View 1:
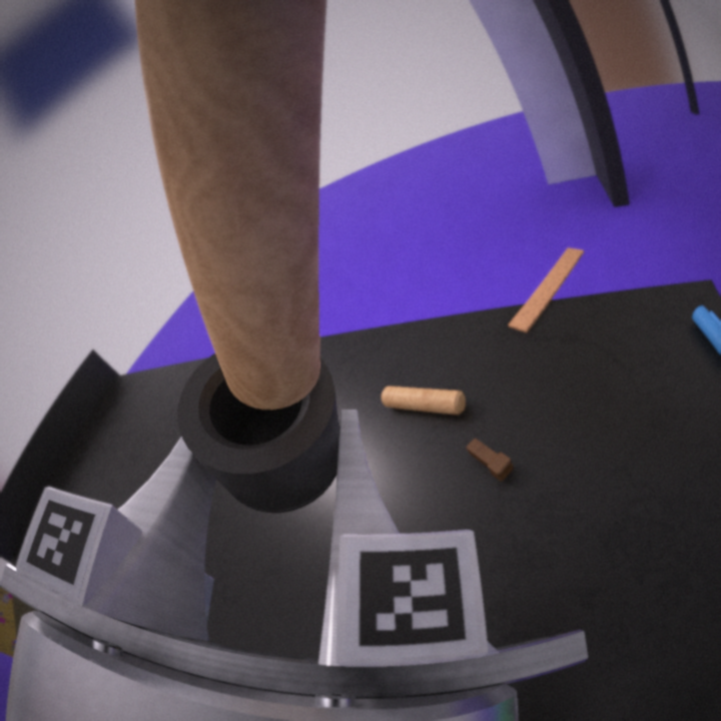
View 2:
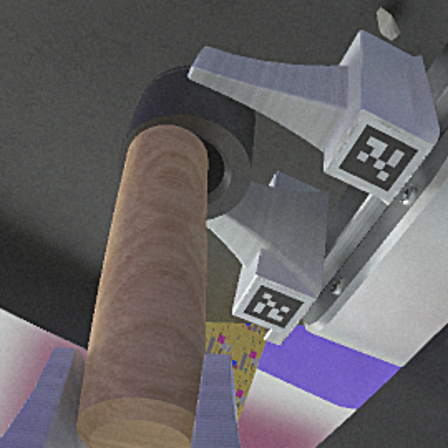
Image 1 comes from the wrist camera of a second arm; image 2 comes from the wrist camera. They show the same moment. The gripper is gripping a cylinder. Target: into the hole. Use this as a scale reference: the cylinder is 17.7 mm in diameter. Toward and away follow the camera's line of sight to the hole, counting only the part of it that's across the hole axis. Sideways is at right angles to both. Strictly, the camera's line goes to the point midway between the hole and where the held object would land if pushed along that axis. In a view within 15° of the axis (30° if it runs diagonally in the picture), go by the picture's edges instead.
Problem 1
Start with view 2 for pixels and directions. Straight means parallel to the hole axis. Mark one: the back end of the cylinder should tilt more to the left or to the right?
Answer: left
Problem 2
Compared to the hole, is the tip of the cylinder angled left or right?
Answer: Left.
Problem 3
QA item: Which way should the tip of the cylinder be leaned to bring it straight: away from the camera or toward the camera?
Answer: The tip should be leaned 5° toward the camera.
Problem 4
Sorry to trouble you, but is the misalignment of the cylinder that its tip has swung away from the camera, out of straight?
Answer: Yes
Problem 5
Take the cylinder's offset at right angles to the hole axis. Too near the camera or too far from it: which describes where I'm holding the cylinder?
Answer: Too near the camera.
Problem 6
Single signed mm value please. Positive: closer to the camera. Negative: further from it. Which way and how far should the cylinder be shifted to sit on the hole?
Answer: -4
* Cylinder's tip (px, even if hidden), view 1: (273, 373)
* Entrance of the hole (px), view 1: (252, 396)
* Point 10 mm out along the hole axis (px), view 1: (237, 361)
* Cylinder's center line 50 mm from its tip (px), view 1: (233, 77)
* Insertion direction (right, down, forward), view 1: [0.02, 0.66, 0.75]
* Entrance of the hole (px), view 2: (183, 171)
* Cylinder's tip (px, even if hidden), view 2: (168, 155)
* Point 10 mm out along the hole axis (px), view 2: (177, 200)
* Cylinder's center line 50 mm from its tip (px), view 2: (149, 329)
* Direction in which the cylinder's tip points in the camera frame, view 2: [-0.09, -0.67, 0.74]
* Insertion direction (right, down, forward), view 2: [0.00, -0.72, 0.70]
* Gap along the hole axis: 1 mm
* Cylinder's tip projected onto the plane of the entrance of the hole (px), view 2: (168, 153)
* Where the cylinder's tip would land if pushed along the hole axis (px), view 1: (274, 376)
